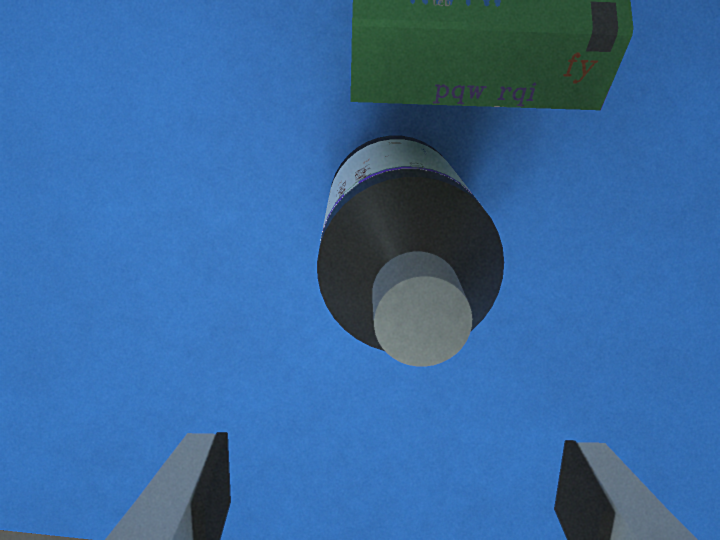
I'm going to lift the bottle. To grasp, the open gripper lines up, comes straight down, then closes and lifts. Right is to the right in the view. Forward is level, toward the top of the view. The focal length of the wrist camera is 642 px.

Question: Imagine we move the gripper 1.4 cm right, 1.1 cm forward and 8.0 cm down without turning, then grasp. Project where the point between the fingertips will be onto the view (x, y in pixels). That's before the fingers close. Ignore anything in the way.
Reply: [425, 286]

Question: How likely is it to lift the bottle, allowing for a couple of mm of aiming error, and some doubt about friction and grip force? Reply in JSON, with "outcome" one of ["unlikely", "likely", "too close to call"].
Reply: {"outcome": "likely"}
